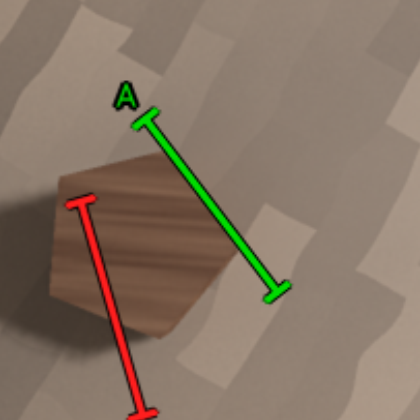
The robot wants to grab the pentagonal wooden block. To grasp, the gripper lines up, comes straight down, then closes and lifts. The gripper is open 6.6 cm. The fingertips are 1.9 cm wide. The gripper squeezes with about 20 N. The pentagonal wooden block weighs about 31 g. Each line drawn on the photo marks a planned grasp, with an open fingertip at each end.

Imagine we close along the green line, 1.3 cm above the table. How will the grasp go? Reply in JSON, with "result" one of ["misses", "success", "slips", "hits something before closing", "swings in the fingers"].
{"result": "success"}
